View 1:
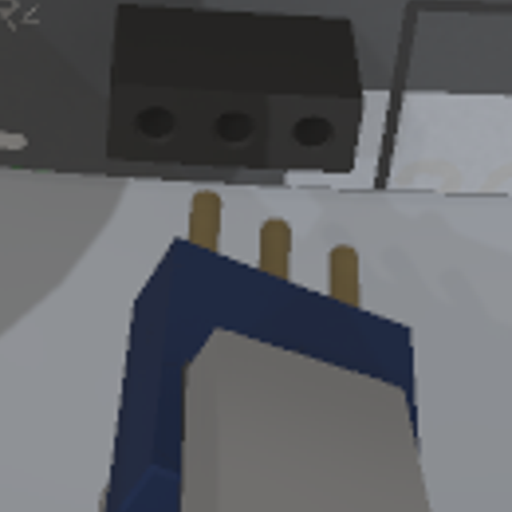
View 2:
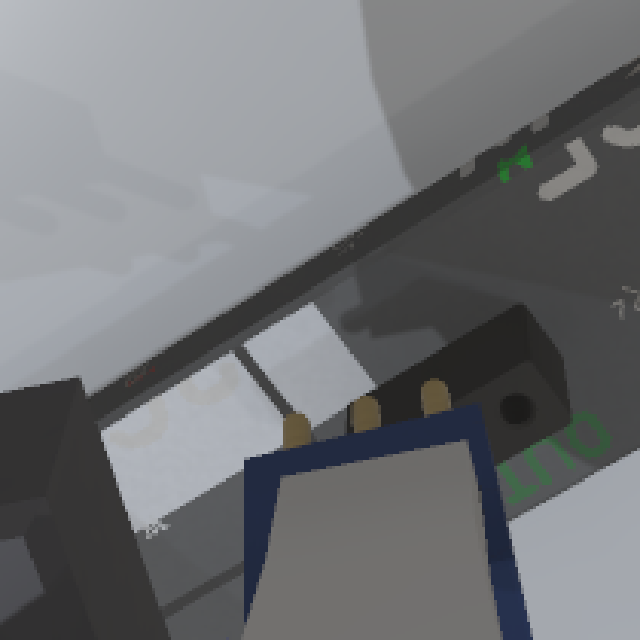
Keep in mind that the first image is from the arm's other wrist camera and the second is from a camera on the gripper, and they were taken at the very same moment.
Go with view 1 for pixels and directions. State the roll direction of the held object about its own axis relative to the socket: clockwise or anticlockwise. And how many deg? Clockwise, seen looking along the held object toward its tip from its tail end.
20.7 degrees clockwise
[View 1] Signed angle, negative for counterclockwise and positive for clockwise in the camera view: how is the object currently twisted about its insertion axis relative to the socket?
20.7°
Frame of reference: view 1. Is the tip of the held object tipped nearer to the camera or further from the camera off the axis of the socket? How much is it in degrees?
1.8 degrees further
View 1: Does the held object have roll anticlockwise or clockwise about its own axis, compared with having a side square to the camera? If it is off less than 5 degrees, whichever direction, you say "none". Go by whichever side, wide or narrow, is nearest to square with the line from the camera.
clockwise
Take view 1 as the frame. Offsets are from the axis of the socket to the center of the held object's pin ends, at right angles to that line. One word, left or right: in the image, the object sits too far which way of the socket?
right
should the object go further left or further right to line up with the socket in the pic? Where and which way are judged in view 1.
further left
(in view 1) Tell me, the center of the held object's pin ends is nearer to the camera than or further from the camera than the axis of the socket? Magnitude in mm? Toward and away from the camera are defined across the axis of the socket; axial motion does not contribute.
7 mm further
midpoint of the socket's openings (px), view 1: [234, 130]
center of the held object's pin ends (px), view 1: [275, 229]
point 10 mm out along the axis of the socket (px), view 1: [239, 225]
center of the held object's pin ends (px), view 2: [365, 408]
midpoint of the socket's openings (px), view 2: [457, 445]
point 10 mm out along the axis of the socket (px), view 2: [460, 515]
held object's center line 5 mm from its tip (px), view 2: [368, 441]
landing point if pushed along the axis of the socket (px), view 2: [365, 398]
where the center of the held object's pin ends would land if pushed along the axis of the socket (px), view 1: [274, 215]
